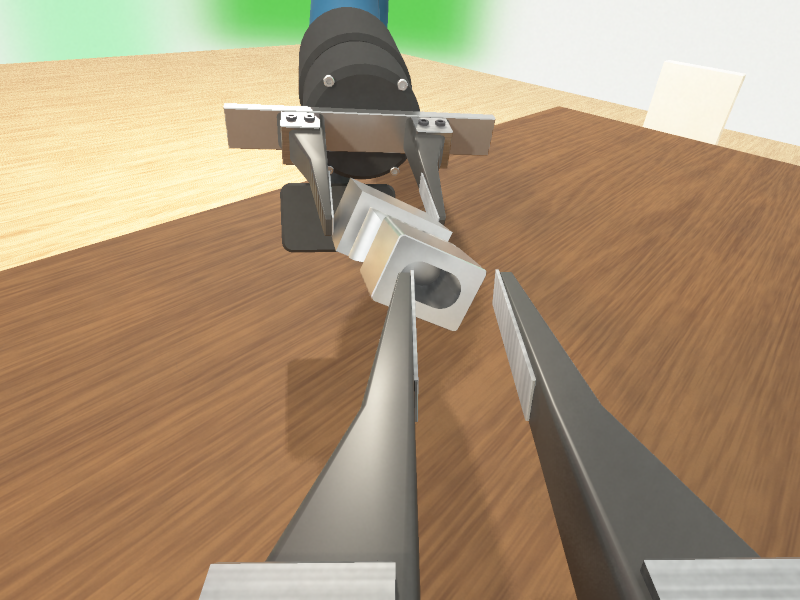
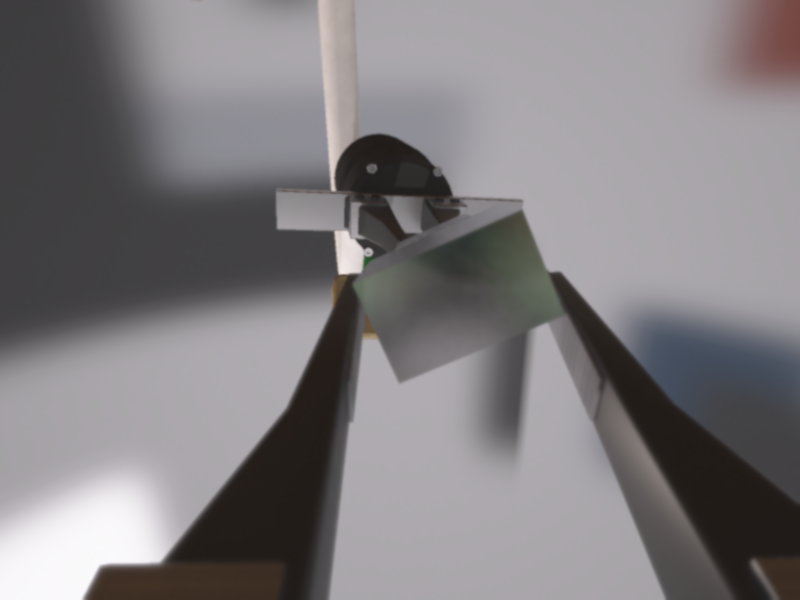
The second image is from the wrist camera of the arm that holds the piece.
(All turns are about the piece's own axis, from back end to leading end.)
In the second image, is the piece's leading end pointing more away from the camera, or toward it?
Away

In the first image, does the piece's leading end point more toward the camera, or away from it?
Toward

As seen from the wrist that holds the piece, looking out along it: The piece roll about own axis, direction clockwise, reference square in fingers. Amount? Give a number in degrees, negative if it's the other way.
-23.7
